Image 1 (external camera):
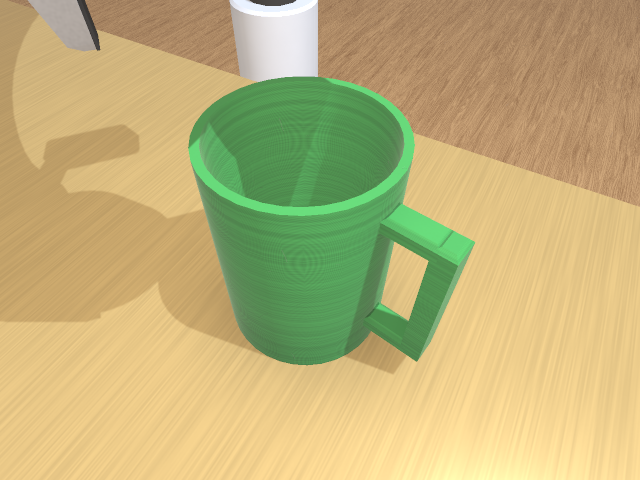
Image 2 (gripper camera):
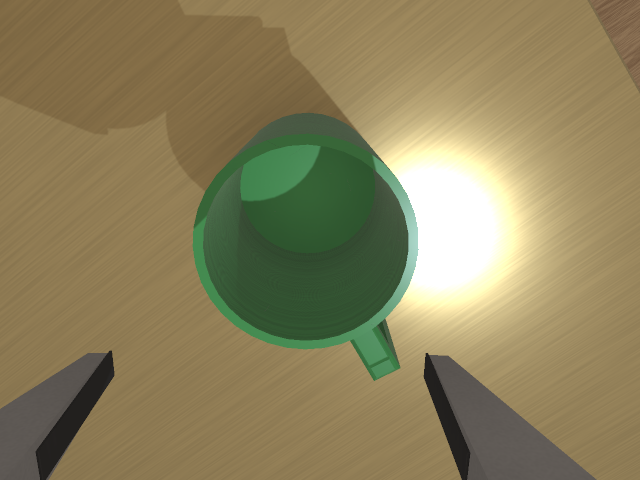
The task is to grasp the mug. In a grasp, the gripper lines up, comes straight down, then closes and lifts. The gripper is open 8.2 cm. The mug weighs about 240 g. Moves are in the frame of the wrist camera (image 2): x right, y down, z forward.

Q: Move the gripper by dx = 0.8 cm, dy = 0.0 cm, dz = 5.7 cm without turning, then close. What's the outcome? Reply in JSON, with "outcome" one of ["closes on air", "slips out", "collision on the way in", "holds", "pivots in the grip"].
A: {"outcome": "slips out"}

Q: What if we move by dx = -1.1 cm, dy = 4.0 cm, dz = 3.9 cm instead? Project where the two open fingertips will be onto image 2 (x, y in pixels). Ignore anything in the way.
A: [125, 454] and [369, 455]

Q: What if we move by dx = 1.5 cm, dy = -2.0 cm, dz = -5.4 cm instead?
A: [74, 317] and [578, 321]
